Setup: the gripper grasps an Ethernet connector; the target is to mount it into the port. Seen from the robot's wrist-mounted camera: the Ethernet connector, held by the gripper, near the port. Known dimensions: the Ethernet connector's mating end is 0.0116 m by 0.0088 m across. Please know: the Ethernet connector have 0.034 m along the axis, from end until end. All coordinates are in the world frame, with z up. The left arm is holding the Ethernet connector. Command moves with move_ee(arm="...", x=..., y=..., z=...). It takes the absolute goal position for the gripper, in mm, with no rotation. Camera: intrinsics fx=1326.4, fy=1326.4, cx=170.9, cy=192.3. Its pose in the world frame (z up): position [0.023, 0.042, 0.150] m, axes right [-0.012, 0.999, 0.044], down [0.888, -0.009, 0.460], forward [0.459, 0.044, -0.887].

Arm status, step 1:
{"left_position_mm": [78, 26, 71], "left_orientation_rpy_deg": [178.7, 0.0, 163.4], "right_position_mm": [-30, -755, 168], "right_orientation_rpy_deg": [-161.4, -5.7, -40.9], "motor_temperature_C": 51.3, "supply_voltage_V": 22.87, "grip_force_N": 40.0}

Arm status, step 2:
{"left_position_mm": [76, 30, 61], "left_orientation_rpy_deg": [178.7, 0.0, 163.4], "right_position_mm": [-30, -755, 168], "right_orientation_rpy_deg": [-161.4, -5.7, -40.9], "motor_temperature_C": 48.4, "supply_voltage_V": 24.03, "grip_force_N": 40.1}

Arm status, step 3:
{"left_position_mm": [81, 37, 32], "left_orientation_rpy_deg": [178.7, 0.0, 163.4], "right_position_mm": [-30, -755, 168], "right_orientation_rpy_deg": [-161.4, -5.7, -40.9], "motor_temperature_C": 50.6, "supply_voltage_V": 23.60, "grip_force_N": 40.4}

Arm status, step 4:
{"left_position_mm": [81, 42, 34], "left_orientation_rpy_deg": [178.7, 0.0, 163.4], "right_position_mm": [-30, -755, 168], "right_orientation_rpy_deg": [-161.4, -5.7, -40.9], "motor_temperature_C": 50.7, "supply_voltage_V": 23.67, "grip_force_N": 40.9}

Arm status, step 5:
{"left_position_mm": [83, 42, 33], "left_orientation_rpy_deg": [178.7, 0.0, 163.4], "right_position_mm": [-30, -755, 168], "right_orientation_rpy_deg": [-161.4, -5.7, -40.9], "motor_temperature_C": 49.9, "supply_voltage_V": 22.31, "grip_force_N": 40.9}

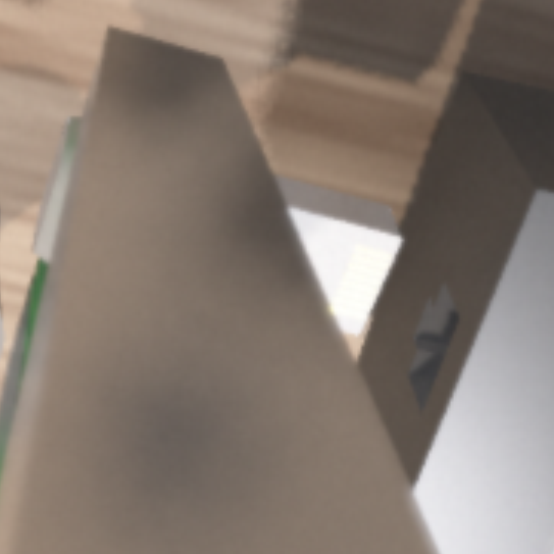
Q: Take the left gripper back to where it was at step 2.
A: move_ee(arm="left", x=76, y=30, z=61)
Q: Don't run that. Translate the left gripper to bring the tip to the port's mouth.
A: move_ee(arm="left", x=92, y=49, z=33)
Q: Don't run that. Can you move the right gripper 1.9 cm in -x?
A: move_ee(arm="right", x=-49, y=-755, z=168)
